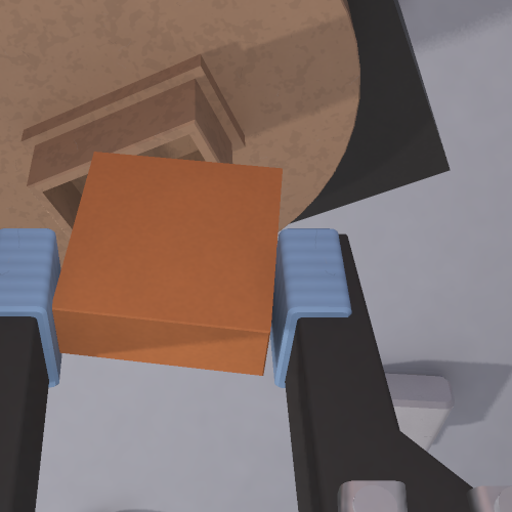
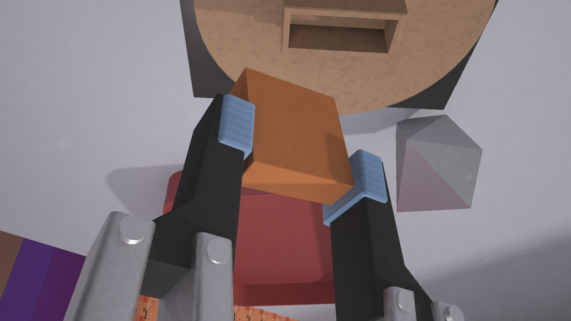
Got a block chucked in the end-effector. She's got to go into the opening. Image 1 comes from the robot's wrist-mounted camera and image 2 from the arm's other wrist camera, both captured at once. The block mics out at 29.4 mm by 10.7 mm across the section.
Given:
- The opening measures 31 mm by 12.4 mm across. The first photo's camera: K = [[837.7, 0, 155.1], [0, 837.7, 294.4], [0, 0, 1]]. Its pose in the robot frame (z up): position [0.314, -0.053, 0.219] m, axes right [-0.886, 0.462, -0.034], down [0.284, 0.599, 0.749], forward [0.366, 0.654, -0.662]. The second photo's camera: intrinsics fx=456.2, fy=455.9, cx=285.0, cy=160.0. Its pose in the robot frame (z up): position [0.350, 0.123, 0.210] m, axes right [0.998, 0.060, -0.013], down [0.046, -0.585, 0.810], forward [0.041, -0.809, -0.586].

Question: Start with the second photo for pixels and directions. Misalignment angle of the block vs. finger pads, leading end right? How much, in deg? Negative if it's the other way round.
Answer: -7.7

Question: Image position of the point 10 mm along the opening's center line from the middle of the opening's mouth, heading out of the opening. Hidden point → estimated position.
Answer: (343, 57)

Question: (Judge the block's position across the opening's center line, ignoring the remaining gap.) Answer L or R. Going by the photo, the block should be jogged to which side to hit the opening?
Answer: R

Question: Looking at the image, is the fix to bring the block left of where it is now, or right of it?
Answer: The fix is to bring it right.

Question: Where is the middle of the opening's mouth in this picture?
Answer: (341, 34)

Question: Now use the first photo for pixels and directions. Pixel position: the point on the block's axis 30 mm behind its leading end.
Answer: (160, 335)

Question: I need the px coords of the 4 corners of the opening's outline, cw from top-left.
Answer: (42, 192), (189, 134), (218, 182), (76, 234)

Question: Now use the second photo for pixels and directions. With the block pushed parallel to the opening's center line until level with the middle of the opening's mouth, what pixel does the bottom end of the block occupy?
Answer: (283, 55)

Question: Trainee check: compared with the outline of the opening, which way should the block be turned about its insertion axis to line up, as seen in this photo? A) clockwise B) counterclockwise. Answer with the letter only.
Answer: B

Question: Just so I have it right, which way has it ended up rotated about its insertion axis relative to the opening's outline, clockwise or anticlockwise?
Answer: Clockwise

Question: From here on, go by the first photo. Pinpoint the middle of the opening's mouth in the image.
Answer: (129, 187)

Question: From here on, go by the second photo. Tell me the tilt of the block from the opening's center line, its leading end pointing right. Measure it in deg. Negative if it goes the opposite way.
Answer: -7.1

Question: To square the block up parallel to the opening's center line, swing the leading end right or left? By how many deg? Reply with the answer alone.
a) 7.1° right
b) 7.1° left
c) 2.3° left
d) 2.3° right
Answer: a

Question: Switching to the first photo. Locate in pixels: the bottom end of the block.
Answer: (187, 183)

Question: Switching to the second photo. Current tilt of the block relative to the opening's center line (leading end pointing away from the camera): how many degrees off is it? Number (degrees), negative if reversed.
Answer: -0.9

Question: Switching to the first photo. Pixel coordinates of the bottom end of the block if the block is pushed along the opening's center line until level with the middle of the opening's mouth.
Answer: (187, 118)

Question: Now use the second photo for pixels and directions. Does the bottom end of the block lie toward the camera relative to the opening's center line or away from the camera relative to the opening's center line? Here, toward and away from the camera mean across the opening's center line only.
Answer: Away

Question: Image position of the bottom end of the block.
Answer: (282, 95)

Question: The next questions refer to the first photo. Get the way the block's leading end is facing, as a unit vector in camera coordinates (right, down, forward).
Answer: [0.14, -0.78, 0.61]
